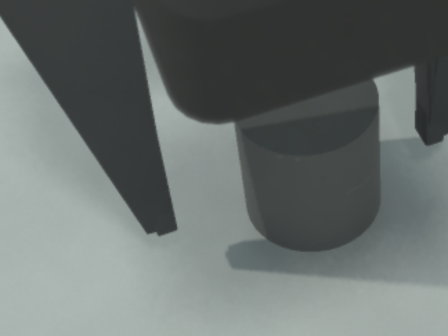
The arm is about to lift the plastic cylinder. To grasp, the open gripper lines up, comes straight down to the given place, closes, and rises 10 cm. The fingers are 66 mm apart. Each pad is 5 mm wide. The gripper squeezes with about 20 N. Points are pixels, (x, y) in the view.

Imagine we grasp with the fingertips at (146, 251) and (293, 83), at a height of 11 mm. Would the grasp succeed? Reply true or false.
false
